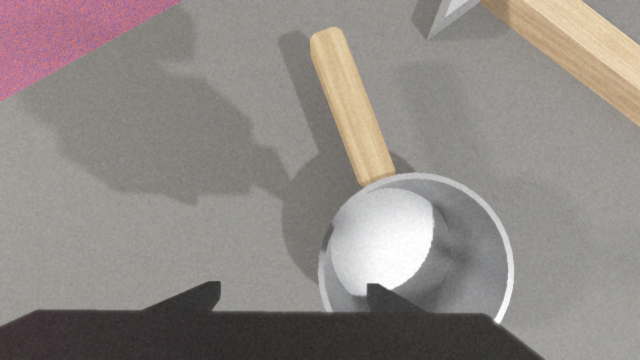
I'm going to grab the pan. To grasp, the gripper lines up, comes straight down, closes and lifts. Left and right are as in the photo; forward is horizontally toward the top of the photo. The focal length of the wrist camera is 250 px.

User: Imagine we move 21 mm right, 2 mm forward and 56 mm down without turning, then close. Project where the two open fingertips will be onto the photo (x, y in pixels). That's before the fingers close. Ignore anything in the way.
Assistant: (280, 252) and (379, 253)

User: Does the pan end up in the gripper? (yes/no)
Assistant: yes

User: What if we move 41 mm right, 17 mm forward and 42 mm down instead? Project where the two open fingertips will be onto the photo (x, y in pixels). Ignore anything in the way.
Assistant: (308, 234) and (415, 235)

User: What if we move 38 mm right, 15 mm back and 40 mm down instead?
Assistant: (303, 286) and (412, 287)

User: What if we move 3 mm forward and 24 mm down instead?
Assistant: (236, 265) and (358, 267)

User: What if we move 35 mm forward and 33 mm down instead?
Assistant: (241, 209) and (355, 211)
